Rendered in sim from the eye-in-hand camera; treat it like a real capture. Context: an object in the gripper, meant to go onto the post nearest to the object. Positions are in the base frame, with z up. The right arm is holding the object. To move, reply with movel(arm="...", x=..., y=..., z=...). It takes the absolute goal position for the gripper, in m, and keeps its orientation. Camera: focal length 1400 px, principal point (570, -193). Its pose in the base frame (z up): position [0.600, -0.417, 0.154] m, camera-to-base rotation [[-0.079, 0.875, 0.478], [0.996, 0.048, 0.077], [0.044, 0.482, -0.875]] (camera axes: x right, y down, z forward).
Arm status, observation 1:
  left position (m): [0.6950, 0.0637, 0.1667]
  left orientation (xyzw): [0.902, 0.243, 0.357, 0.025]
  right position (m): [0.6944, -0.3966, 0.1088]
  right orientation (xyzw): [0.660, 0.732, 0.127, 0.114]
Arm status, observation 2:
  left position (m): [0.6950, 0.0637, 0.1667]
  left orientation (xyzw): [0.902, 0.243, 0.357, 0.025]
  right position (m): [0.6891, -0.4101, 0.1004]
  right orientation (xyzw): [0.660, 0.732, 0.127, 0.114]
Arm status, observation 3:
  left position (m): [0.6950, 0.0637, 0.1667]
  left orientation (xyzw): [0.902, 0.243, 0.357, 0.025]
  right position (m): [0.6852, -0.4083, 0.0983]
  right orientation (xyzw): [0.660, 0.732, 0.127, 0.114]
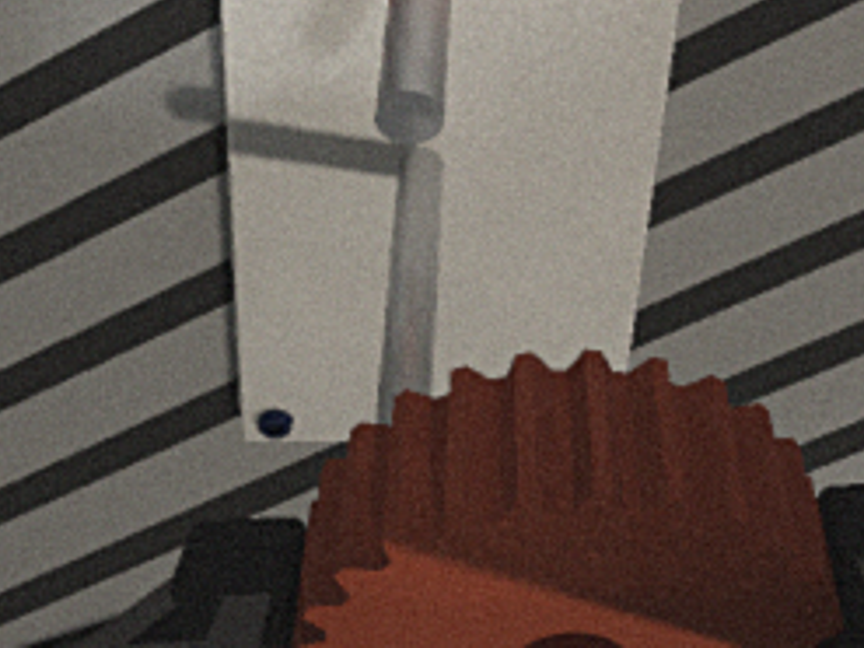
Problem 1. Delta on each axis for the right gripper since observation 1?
[-0.0092, -0.0117, -0.0105]

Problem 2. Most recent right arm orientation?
[0.660, 0.732, 0.127, 0.114]

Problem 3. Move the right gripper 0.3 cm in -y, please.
movel(arm="right", x=0.6852, y=-0.4113, z=0.0983)

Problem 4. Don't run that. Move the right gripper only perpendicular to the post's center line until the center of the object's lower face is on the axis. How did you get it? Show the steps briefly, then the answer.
Now at [0.6852, -0.4083, 0.0983]
Move by [0.0027, -0.0121, 0.0000]
x: 0.6852 + 0.0027 = 0.6879
y: -0.4083 - 0.0121 = -0.4204
z: 0.0983 + 0.0000 = 0.0983
Answer: movel(arm="right", x=0.6879, y=-0.4204, z=0.0983)
